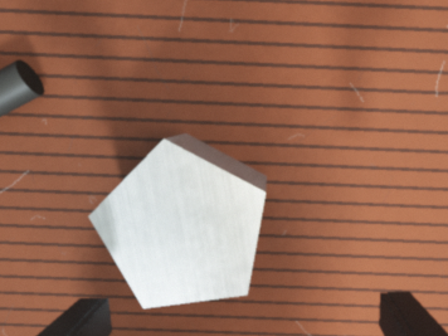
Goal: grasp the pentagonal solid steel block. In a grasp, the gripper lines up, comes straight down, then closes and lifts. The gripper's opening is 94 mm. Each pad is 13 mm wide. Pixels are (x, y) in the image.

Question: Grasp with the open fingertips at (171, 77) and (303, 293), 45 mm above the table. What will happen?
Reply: The fingers miss it, and close on air.
